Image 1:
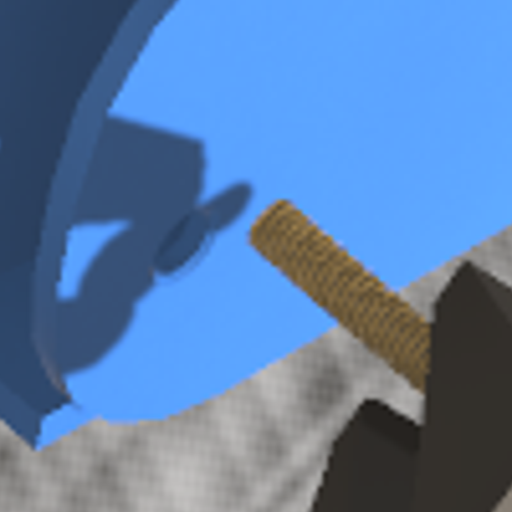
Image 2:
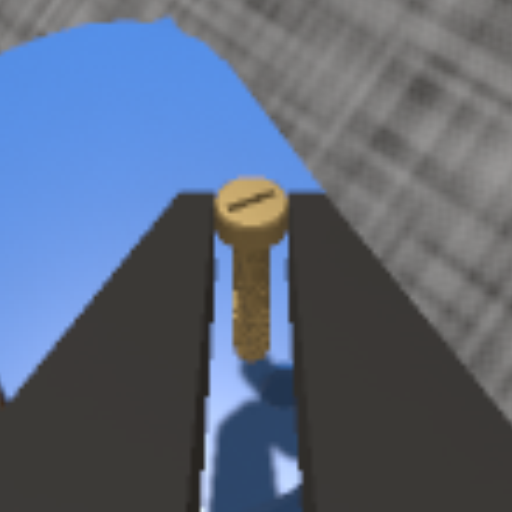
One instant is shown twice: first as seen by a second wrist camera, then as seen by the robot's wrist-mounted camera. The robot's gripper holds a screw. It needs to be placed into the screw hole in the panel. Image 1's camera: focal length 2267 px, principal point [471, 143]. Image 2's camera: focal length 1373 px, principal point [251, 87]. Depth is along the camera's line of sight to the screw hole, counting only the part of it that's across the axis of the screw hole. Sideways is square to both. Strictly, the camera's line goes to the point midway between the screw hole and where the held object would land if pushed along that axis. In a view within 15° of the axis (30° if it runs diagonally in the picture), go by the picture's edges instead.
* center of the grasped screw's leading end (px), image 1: [267, 221]
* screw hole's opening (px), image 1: [186, 246]
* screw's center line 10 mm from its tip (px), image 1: [380, 318]
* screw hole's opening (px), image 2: [285, 385]
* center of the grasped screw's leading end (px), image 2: [251, 348]
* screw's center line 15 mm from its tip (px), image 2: [251, 258]
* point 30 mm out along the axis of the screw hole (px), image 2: [264, 213]
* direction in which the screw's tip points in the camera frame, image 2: [0.00, 0.75, 0.66]
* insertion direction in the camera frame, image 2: [0.08, 0.70, 0.71]
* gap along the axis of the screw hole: 2.3 mm
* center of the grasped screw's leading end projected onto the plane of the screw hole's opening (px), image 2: [253, 359]
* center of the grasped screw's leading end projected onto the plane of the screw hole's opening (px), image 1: [242, 202]

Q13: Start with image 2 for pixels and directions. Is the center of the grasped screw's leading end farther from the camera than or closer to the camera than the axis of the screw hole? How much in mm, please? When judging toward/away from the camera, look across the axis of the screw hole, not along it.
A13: 3.8 mm farther

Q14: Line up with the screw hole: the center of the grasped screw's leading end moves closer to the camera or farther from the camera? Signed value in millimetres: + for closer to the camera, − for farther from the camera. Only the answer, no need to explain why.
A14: 3.8

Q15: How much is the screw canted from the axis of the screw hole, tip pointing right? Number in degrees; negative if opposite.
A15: -5

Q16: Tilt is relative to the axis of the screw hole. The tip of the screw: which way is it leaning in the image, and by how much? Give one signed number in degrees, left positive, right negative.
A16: 5°

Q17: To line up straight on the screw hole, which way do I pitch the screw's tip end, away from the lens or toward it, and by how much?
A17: Away from the lens, 4°

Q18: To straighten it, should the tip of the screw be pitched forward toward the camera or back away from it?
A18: The tip should be pitched back away from the camera.

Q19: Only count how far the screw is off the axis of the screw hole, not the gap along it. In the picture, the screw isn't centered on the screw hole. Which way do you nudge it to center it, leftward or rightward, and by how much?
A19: Rightward, 3.1 mm

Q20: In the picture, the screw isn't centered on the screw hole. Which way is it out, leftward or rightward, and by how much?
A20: Leftward, 3.1 mm
